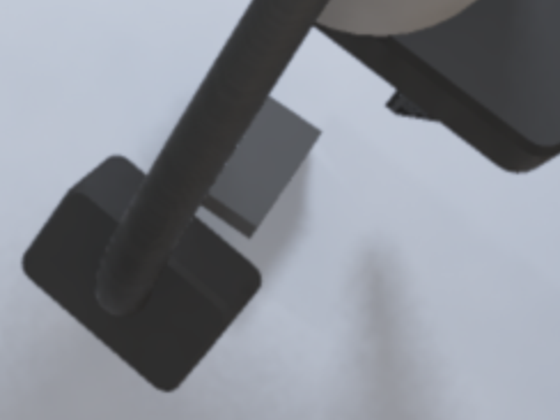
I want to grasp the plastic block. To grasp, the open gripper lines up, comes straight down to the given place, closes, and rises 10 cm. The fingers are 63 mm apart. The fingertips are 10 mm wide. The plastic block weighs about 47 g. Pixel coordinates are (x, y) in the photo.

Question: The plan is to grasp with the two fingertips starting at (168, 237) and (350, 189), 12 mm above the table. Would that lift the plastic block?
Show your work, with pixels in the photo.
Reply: Way in: clear.
The fingers overlap it by 27 mm from their tips.
They meet a corner or a slope.
That's too steep for friction to hold.
Answer: No.
